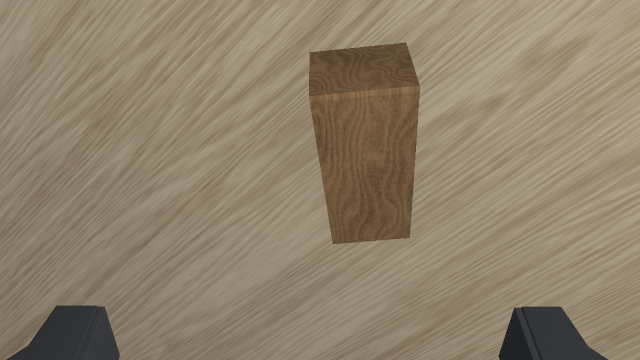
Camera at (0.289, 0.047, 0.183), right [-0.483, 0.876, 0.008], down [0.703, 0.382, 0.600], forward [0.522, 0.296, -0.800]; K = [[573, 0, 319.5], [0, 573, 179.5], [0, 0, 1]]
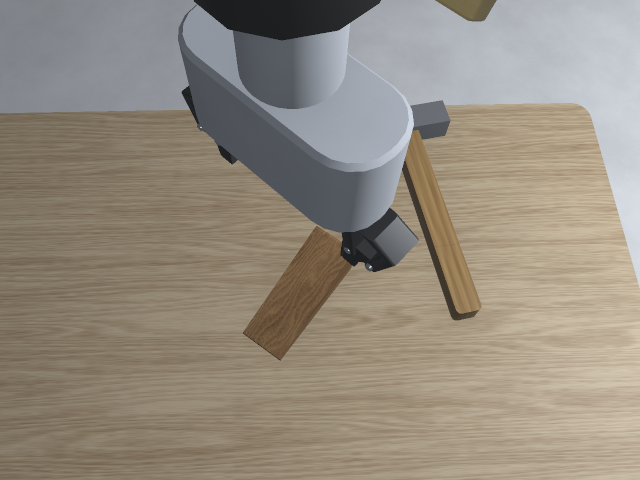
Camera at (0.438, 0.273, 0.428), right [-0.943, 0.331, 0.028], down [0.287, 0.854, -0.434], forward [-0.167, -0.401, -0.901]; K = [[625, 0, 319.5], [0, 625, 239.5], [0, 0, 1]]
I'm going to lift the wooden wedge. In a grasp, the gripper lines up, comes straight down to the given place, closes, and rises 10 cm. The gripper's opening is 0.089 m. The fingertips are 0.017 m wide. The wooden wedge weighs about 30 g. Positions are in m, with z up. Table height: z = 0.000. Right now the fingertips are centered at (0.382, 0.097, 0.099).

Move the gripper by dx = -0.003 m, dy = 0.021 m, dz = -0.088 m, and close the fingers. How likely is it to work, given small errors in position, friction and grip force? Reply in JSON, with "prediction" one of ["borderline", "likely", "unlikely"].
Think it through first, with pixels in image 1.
Open fingertips: (243, 144) and (491, 146)
Their height above the table: 0.011 m
Way in: clear.
The fingers overlap it by 0.013 m from their tips.
Width at the pads: 0.034 m
Once gripped, the pads press on it about 5° from head-on.
Weight: about 30 g
Center of mass: (365, 142), 0.001 m horizontally from the middle of where it's gripped
The pads can hold that.
Answer: {"prediction": "likely"}

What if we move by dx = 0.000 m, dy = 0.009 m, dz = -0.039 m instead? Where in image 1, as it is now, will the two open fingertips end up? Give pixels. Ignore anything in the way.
(182, 231) and (494, 232)
